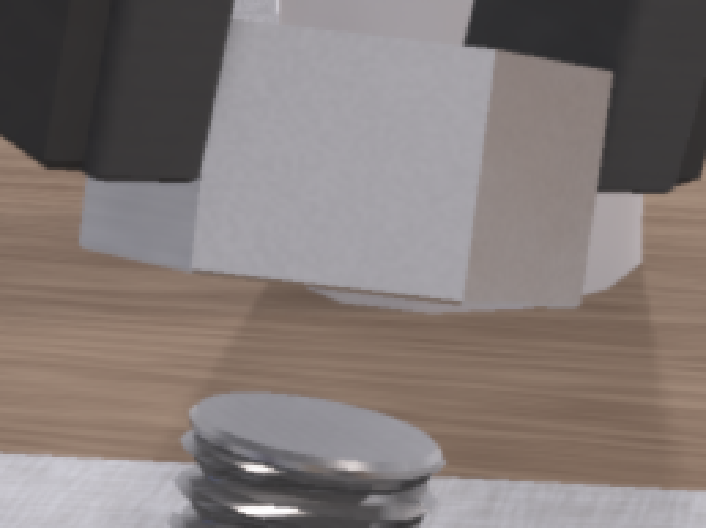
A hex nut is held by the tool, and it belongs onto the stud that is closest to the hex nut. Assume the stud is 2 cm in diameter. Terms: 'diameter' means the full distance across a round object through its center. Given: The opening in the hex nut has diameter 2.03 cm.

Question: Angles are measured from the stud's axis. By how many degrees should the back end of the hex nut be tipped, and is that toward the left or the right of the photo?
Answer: 3.0°, toward the right.
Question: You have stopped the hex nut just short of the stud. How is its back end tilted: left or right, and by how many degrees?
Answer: Left, 3.0°
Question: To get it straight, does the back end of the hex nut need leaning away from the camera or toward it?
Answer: Toward the camera
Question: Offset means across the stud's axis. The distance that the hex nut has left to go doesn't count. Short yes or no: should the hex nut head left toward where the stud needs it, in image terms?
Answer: No
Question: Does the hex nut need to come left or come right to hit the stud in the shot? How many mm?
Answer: Right, 1.0 mm
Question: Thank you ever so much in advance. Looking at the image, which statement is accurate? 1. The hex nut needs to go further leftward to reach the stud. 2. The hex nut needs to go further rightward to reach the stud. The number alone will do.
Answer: 2
